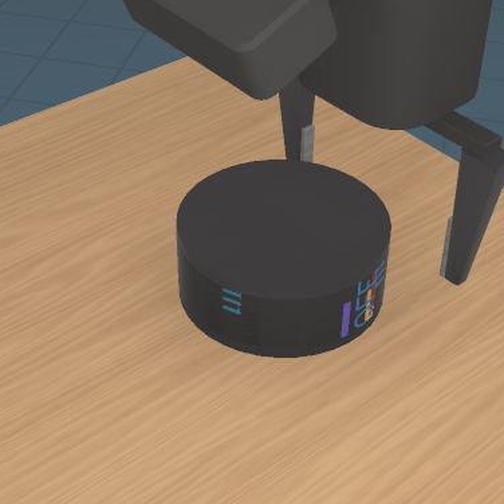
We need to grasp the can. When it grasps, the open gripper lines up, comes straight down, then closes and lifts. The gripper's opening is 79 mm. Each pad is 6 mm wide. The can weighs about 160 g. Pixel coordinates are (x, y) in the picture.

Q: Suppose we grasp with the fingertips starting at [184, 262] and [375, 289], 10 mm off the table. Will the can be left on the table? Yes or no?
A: Yes
